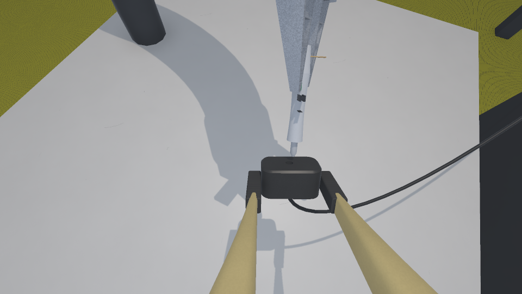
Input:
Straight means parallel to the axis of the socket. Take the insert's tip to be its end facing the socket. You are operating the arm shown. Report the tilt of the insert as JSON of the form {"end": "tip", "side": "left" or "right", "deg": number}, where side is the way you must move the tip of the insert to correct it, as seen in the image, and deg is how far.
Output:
{"end": "tip", "side": "right", "deg": 1.6}

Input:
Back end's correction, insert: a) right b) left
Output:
b

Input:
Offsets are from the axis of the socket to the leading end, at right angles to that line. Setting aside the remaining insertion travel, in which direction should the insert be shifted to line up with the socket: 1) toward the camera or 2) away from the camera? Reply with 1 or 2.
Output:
1

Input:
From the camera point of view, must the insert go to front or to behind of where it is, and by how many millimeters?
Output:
To front, 3.3 mm

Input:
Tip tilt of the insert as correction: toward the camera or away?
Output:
As correction, the tip should be tilted 4.9° away from the camera.

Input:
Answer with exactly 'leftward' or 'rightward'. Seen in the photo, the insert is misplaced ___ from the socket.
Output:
rightward
